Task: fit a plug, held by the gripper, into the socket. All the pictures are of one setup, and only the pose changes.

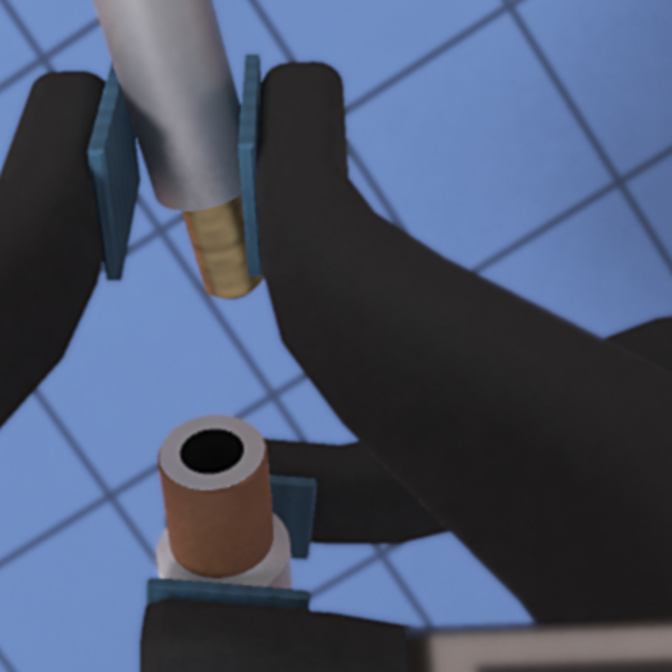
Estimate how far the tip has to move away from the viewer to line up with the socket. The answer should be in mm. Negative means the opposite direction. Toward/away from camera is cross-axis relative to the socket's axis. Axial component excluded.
-0.4

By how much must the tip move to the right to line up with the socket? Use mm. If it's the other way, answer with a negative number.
-3.8
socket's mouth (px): [212, 451]
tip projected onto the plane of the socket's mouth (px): [250, 443]

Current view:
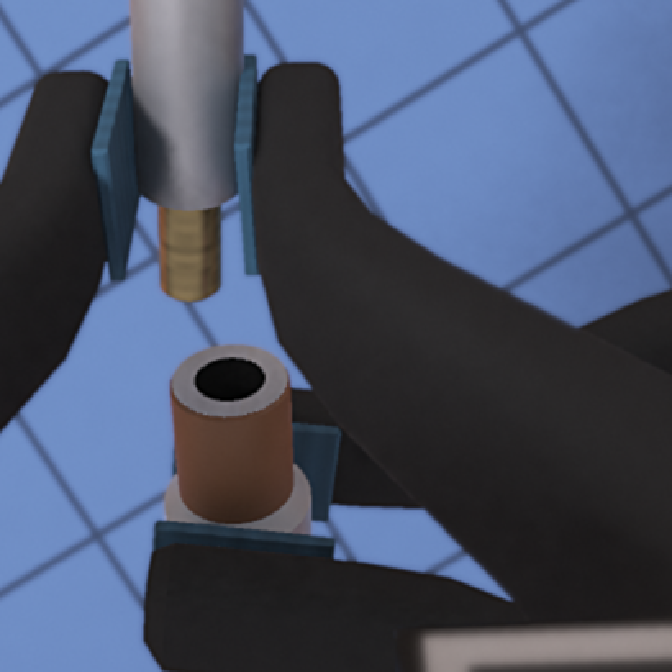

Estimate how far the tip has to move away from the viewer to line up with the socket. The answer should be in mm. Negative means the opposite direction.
-6.1

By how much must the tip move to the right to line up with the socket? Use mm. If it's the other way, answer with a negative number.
2.8
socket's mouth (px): [229, 379]
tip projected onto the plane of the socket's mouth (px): [194, 340]

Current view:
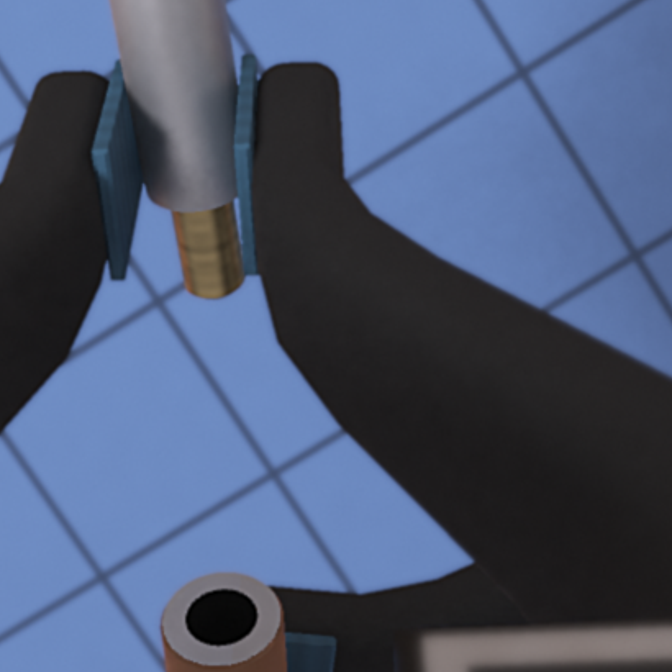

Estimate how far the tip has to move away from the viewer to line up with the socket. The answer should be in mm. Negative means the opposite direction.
-19.5

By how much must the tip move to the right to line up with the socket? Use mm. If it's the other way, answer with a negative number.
-2.1
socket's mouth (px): [221, 617]
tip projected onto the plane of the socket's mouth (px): [230, 456]

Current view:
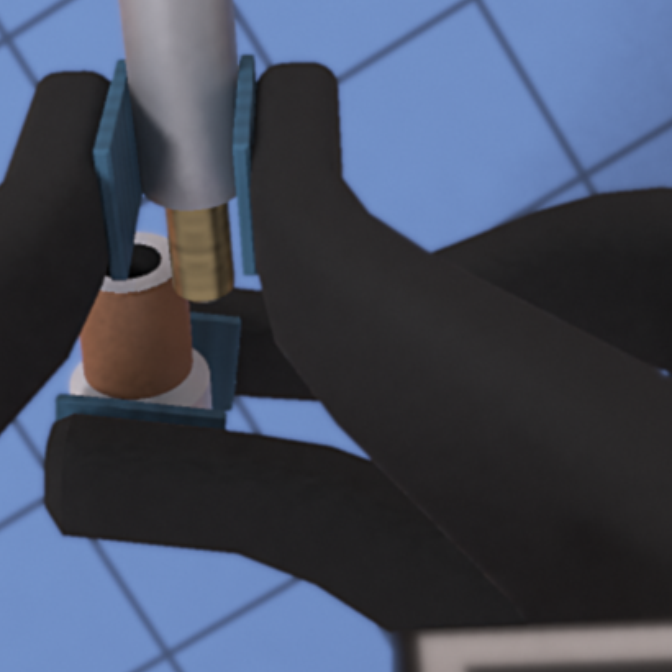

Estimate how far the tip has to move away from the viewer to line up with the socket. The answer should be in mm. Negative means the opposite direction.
6.8

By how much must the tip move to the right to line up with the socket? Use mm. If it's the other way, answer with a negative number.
-6.6
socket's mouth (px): [128, 261]
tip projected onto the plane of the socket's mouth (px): [205, 296]

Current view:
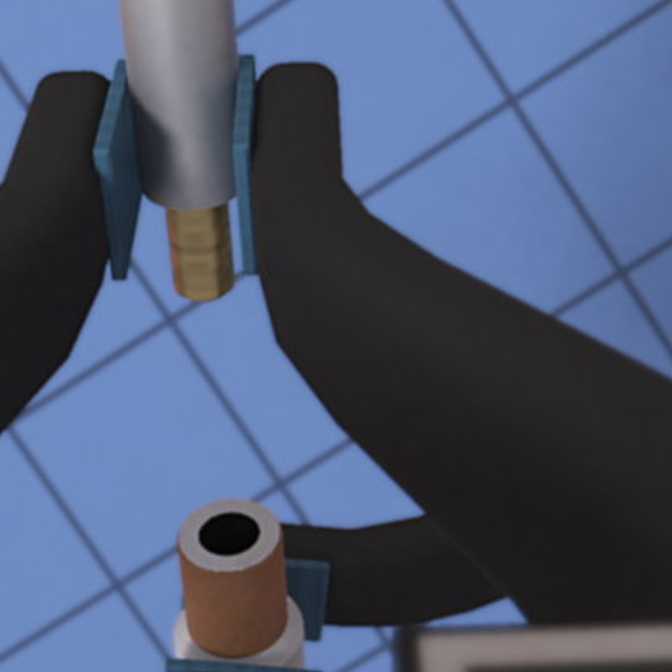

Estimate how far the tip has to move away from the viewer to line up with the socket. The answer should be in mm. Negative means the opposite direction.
0.0

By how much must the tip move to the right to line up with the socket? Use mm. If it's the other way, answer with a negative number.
0.0
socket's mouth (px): [229, 534]
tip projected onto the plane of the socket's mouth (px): [229, 534]
